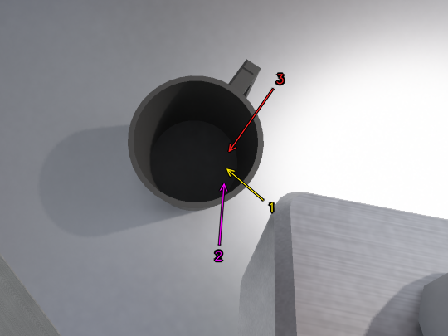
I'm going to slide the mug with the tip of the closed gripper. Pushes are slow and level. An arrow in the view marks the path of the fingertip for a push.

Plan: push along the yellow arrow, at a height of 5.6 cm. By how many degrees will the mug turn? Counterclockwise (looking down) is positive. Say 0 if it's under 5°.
0
